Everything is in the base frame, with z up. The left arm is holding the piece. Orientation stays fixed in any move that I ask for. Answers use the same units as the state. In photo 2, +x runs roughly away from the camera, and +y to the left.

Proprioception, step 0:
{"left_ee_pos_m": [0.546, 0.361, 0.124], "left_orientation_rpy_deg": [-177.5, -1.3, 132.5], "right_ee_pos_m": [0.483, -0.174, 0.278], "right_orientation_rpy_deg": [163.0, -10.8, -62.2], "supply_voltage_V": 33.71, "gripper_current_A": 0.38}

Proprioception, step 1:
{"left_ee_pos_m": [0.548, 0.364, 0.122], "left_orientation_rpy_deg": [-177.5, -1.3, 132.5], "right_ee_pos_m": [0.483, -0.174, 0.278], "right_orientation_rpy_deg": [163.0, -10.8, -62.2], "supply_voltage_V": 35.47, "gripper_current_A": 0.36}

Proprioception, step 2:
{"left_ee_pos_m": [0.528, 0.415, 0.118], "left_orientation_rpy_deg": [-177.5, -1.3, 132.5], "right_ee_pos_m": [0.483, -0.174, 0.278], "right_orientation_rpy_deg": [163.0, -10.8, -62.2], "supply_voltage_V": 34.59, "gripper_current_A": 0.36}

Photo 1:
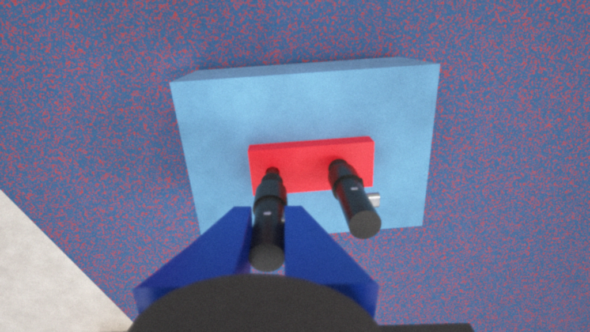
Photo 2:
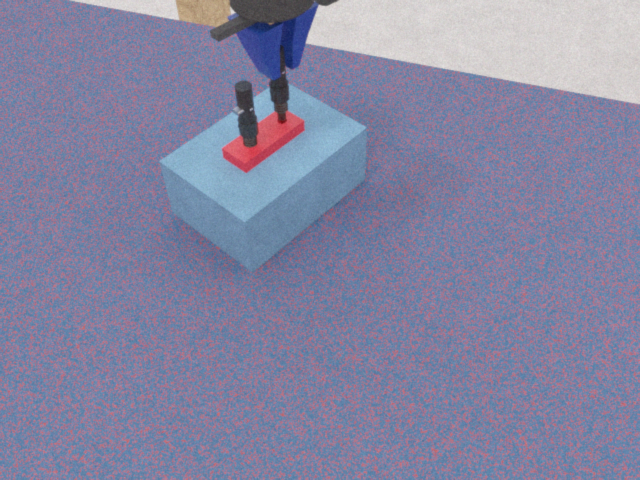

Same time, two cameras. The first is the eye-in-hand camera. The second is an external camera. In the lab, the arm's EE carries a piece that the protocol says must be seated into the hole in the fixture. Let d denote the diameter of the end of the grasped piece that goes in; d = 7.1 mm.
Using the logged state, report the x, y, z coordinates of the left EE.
[0.528, 0.415, 0.118]

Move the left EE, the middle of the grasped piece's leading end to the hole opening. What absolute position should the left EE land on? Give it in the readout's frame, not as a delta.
[0.528, 0.415, 0.115]
